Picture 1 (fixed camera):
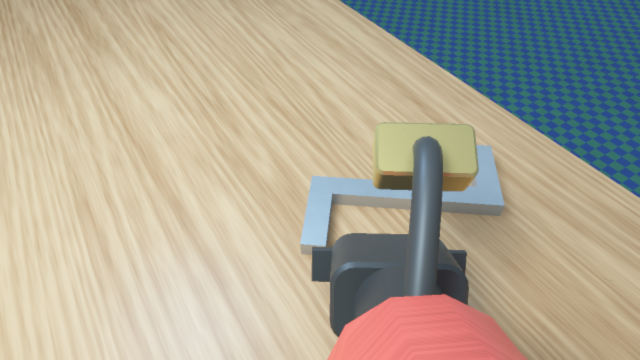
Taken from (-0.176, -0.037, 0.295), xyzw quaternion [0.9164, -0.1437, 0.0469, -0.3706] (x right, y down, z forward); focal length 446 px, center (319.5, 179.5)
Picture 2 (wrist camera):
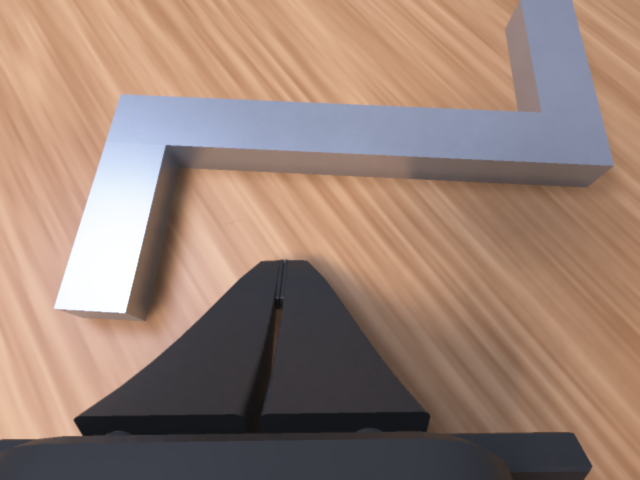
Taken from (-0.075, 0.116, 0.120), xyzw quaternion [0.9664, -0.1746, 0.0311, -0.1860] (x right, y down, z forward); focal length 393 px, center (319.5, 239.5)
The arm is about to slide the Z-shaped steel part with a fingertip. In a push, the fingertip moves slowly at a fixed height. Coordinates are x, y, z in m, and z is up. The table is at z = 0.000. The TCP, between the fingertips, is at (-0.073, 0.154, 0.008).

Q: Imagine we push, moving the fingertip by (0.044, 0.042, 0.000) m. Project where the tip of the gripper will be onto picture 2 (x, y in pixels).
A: (364, 115)

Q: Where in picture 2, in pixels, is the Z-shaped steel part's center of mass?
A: (354, 141)

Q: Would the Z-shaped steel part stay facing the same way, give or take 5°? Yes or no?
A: Yes

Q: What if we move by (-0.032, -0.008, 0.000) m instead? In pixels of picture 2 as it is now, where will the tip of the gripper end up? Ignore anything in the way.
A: (186, 327)

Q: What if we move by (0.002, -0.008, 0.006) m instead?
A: (299, 281)

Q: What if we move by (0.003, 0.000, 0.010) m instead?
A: (291, 250)

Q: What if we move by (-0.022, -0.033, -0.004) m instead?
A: (248, 406)

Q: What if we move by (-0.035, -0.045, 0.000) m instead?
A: (209, 475)

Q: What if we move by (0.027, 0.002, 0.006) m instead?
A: (367, 220)

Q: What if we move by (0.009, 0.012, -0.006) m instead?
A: (301, 227)
